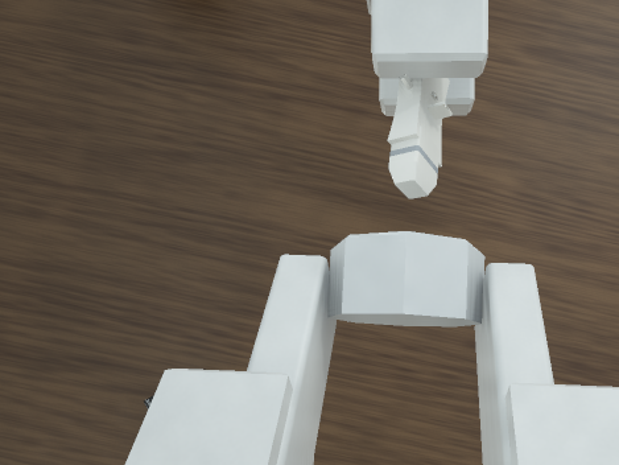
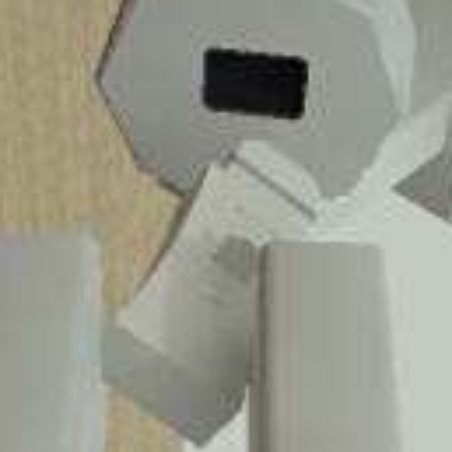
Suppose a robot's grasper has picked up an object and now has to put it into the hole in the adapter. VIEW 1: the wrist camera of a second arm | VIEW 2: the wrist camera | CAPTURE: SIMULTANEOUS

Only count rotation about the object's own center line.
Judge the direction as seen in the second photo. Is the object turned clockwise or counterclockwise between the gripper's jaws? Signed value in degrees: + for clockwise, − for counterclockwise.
29.5
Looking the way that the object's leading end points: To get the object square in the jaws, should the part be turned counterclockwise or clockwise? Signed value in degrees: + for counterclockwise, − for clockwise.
29.5
